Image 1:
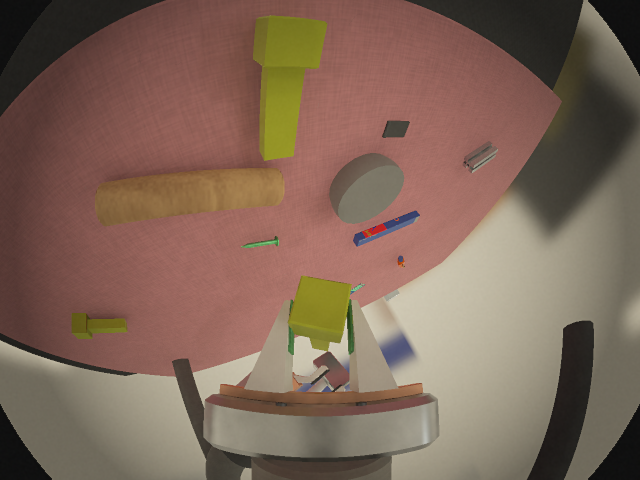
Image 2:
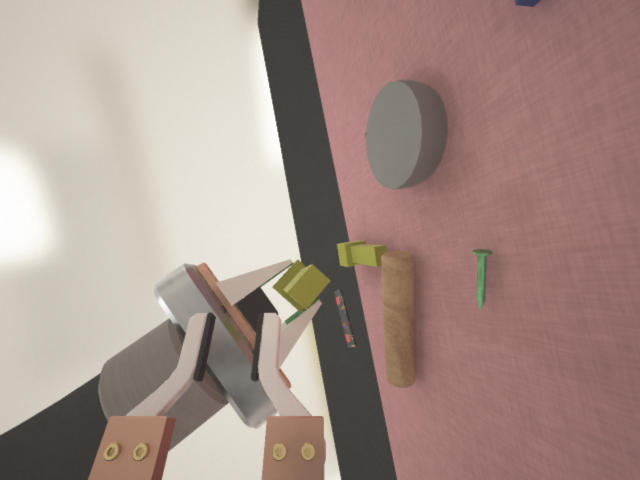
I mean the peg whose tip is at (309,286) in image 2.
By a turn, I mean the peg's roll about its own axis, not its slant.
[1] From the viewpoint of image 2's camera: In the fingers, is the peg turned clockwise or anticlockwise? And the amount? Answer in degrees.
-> 12° anticlockwise
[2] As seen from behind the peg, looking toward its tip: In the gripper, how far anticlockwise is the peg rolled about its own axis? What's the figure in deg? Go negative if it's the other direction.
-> -12
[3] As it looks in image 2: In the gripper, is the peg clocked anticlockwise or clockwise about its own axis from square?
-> anticlockwise
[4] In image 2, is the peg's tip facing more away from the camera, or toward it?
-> toward
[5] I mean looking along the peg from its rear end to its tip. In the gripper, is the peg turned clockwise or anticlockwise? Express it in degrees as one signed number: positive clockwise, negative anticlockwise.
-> 12
